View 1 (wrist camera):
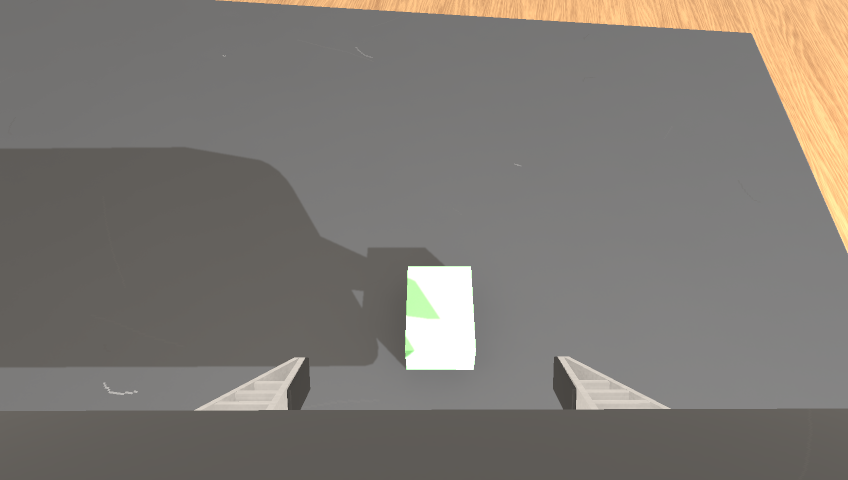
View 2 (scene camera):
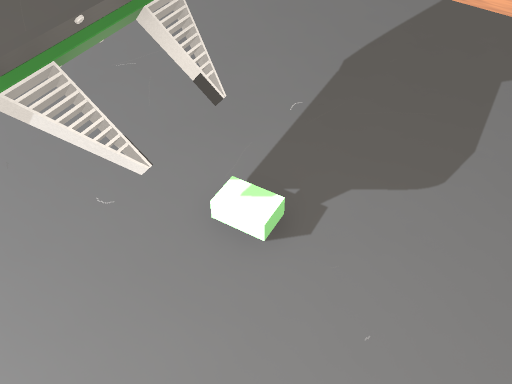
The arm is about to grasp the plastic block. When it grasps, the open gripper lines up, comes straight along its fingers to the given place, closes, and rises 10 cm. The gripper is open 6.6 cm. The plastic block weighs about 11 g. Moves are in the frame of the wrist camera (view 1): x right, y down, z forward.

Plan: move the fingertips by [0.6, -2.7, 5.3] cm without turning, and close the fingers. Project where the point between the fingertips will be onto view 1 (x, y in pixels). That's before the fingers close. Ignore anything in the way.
[445, 264]

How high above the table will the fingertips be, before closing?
2.1 cm

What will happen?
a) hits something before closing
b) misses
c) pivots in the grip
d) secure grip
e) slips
b
